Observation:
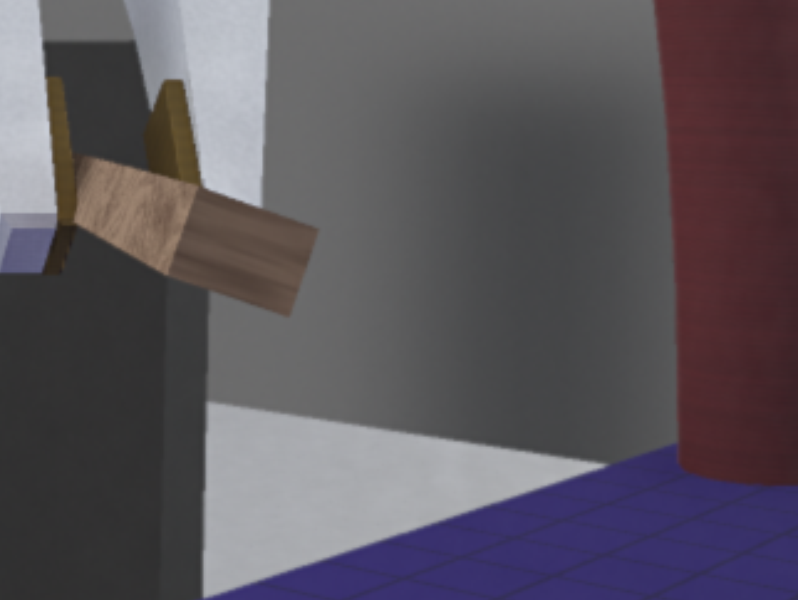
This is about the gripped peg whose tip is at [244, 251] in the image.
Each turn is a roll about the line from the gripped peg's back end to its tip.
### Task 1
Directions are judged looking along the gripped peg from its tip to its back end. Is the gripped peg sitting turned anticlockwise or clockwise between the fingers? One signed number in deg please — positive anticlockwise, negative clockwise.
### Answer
-19
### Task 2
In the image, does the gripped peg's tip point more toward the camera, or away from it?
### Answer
toward
